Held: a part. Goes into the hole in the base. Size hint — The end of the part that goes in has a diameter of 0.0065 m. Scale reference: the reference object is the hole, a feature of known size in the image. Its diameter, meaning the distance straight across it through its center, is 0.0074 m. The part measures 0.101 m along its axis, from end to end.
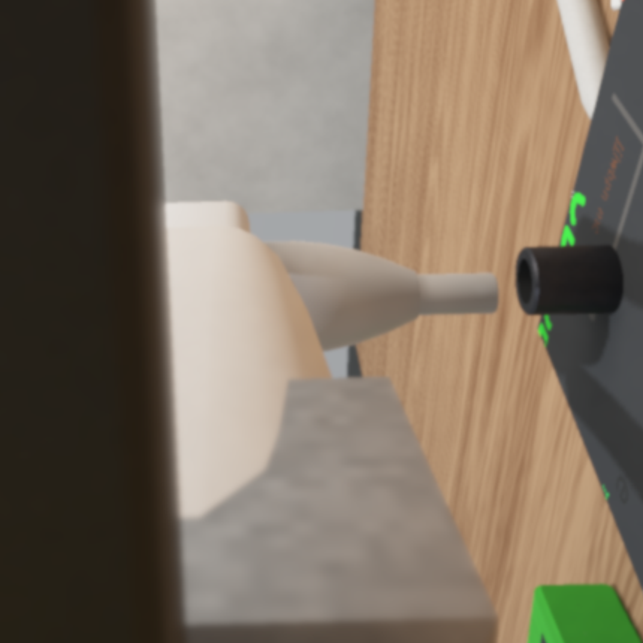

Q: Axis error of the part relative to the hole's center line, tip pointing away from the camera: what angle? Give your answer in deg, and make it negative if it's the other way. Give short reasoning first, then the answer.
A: Tip at [493, 293]
20 mm back along its center line: [368, 296]
If it were straight, that would be at [368, 296]
The difference has a component of 0.0 px toward the camera
At about 0.91 px/mm, that's 0.0 / 0.91 = 0.0 mm
Its rear end leans asin(0.0 / 20) = 0° that way
Answer: 0
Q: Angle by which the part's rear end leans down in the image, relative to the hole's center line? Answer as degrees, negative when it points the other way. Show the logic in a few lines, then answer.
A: Tip at [493, 293]
20 mm back along its center line: [368, 296]
If it were straight, that would be at [368, 296]
The difference has a component of 0.7 px up in the image
At about 6.23 px/mm, that's 0.7 / 6.23 = 0.1 mm
Its rear end leans asin(0.1 / 20) = 0° that way
Answer: 0
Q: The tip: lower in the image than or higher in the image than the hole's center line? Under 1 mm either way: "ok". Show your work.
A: Tip at [493, 293], hole at [524, 281]
Gap along the axis ≈ 5.6 mm
Pushed straight in, it lands at [527, 292]
Its miss has a component of 11.2 px down in the image
Scale that way ≈ 6.23 px/mm
Offset = 11.2 / 6.23 = 1.8 mm
Answer: Lower
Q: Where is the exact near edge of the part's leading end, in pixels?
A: [499, 293]
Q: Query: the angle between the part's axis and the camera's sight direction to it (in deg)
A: 74°
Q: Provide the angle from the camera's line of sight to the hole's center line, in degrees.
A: 72°
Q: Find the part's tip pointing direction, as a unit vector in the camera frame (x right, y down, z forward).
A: [1.00, -0.02, -0.02]
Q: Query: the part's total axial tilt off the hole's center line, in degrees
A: 0°
